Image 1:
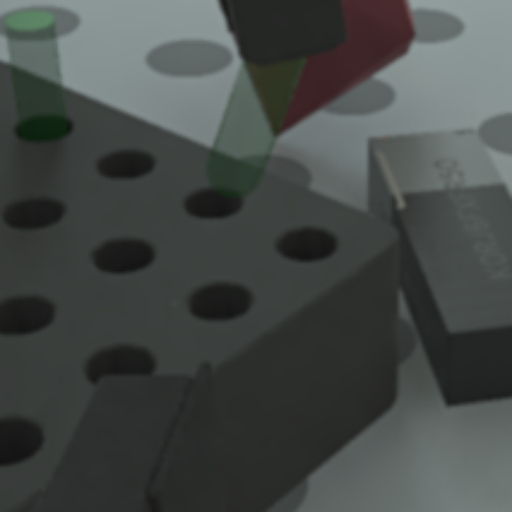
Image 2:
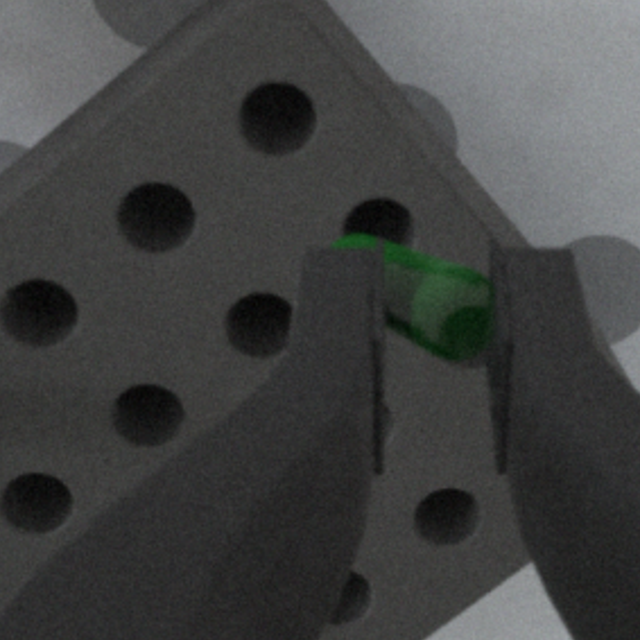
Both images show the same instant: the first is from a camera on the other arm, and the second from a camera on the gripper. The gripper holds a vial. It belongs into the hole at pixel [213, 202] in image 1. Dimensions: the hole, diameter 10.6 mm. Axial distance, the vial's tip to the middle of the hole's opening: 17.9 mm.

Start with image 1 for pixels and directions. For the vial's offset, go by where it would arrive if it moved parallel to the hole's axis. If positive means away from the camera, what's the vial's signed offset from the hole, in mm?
-25.7 mm
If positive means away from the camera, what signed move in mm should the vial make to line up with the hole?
+25.7 mm
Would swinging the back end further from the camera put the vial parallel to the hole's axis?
Yes
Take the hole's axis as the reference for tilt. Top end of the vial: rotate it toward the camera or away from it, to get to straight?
Away
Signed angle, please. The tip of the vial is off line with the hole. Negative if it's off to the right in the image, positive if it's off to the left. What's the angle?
18°
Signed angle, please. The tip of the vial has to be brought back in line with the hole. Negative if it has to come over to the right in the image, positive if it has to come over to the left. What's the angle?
-18°
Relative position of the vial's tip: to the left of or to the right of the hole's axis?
Right
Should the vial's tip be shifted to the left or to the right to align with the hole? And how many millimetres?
2.5 mm left
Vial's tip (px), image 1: (227, 189)
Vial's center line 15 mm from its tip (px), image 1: (252, 118)
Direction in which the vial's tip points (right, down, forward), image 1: [-0.38, 0.71, 0.59]
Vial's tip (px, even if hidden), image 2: (348, 265)
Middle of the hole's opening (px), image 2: (157, 219)
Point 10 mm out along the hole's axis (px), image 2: (149, 246)
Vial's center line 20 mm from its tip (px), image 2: (392, 285)
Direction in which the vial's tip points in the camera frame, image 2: [-0.29, -0.02, 0.96]
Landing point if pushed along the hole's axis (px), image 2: (342, 215)
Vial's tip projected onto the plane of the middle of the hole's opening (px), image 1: (232, 280)
